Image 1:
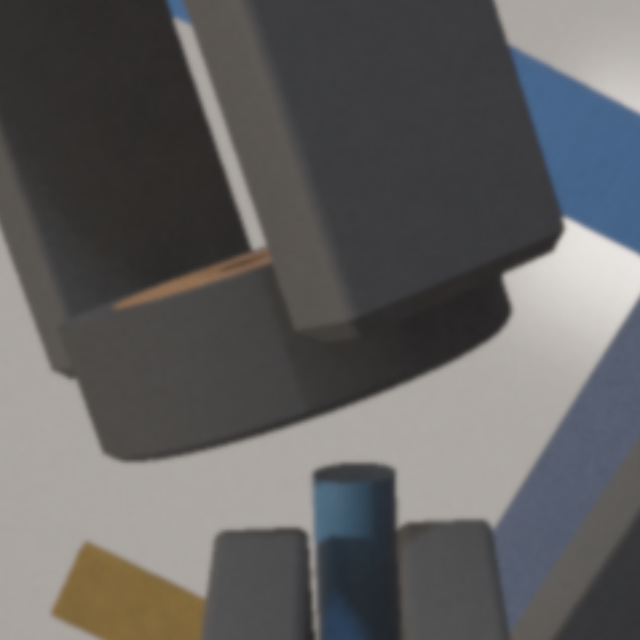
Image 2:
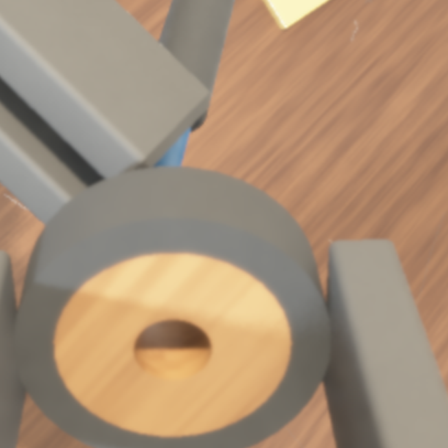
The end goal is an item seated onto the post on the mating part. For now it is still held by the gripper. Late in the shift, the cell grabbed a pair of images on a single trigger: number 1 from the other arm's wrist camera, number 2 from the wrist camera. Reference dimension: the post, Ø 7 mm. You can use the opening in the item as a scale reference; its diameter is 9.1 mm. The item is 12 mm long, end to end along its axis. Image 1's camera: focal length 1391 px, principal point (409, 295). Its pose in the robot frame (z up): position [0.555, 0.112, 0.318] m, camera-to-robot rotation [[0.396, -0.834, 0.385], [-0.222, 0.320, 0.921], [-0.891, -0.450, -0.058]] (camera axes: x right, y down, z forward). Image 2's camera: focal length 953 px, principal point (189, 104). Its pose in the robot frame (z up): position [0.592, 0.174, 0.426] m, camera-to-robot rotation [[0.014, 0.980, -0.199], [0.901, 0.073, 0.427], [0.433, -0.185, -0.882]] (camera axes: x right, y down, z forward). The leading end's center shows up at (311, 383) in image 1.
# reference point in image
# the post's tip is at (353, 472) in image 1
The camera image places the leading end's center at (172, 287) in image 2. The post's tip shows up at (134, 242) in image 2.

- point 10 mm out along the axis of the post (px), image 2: (117, 301)
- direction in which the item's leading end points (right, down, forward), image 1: [0.31, 0.94, 0.11]
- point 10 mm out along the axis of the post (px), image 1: (349, 352)
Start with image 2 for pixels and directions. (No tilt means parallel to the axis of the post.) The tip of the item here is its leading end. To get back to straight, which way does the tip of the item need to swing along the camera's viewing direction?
Toward the camera
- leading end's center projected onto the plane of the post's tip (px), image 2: (181, 249)
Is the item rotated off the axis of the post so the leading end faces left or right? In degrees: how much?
8° left
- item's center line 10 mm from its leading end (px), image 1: (273, 272)
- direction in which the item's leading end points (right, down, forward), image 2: [-0.02, -0.45, 0.89]
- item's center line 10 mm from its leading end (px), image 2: (172, 340)
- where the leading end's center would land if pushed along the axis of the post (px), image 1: (314, 458)
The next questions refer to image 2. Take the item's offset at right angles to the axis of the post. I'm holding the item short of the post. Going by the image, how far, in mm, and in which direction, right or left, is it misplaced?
6.2 mm, right
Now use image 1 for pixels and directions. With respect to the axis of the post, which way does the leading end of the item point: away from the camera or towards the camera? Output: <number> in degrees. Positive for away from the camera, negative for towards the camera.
-2
